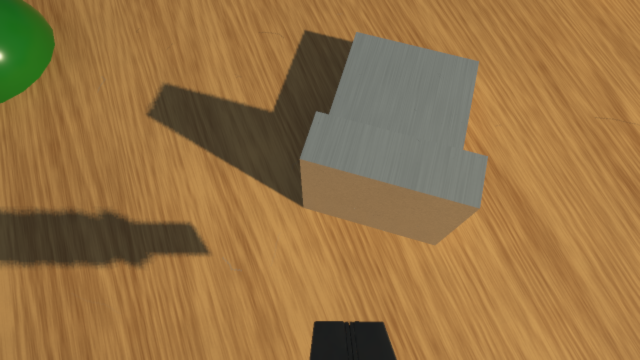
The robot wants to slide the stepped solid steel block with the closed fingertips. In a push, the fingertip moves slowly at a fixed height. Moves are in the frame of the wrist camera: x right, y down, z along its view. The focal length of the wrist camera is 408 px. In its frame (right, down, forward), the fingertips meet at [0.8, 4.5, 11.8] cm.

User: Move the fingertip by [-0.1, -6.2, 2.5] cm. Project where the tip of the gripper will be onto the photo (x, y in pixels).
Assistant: [341, 131]

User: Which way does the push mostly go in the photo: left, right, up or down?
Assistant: up

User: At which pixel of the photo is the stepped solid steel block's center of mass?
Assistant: [391, 143]

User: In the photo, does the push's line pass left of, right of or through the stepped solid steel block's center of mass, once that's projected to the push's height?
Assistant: Left of it

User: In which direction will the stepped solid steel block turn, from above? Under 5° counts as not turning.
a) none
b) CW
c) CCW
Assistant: b
